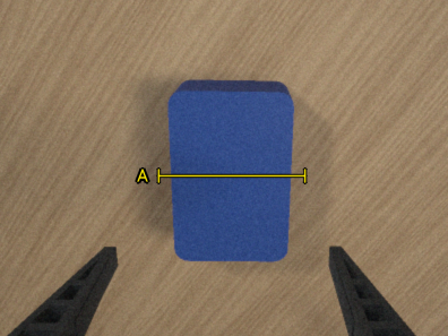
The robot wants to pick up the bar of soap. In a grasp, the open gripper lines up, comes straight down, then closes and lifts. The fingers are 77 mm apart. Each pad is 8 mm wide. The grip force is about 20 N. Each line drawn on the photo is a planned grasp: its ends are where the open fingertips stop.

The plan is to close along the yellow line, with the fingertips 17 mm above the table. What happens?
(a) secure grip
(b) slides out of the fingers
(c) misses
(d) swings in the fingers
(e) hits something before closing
a
